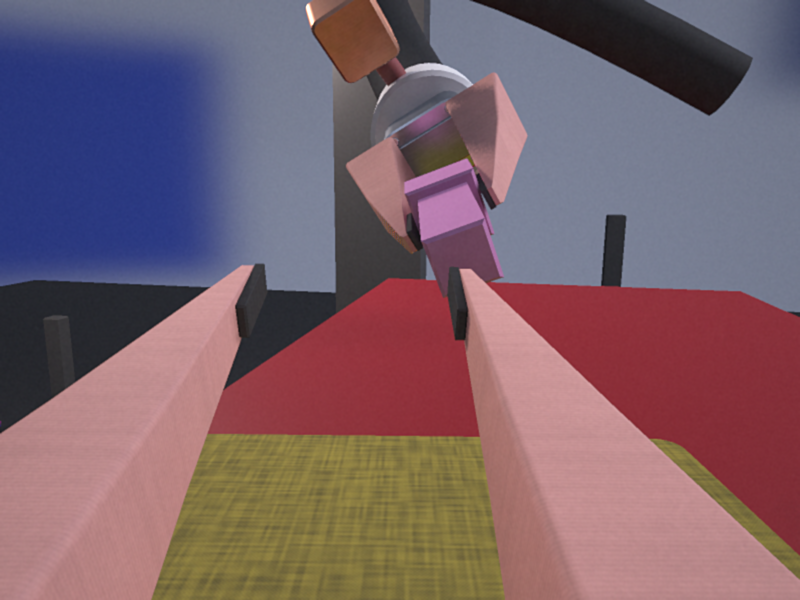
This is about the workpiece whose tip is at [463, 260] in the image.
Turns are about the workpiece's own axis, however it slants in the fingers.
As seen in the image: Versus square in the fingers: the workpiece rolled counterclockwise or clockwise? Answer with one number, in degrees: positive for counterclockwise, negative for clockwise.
-10
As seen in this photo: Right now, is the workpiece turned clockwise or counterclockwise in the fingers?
clockwise
